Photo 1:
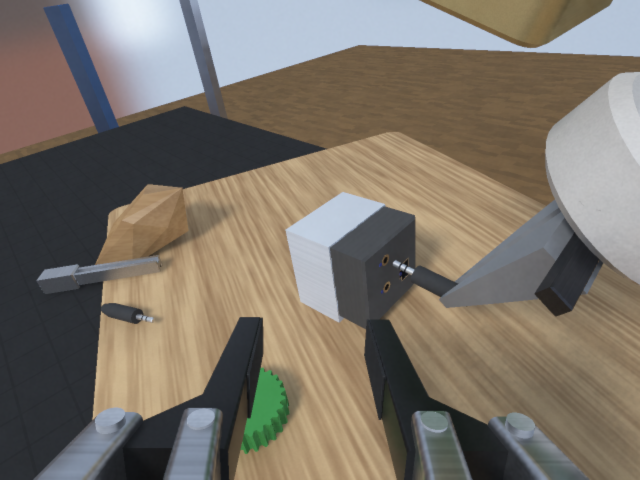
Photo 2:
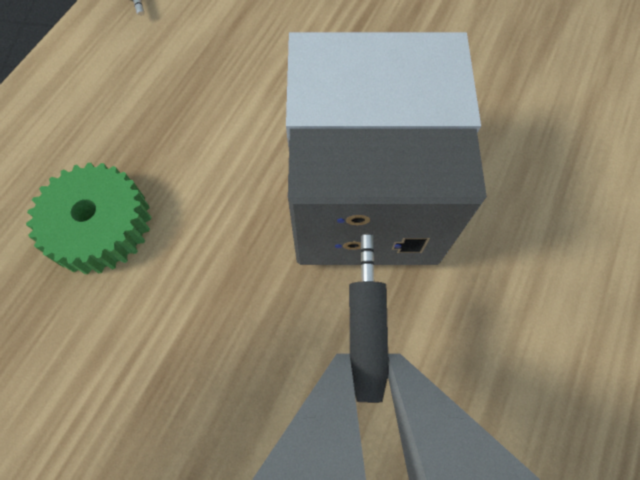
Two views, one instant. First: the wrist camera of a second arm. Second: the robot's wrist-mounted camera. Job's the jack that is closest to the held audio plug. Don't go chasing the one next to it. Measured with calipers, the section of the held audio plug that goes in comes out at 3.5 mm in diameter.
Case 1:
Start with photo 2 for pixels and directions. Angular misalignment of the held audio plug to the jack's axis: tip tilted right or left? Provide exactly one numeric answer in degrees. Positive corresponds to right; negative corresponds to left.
1

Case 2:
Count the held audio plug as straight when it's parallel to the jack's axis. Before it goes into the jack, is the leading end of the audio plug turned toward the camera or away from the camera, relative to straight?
toward

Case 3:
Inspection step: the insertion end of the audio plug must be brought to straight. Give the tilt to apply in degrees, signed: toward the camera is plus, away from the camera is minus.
-6°

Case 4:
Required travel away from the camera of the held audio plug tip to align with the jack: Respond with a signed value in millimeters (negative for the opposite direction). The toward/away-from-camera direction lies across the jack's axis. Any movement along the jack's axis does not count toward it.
-2.3

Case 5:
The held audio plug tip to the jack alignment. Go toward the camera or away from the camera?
Toward

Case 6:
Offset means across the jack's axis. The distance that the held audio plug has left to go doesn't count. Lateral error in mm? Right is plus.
2.3 mm

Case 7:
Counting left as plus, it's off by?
-2.3 mm
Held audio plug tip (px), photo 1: [393, 262]
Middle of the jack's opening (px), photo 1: [385, 260]
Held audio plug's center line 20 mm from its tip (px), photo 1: [426, 278]
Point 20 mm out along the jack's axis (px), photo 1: [417, 272]
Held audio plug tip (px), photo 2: [367, 234]
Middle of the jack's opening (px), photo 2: [358, 220]
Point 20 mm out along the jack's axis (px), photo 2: [360, 290]
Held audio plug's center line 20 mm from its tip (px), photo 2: [368, 306]
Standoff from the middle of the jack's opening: 3.6 mm
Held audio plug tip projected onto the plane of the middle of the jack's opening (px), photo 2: [366, 223]
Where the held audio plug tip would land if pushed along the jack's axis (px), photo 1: [388, 260]

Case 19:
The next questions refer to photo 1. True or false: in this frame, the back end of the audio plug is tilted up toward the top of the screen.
False
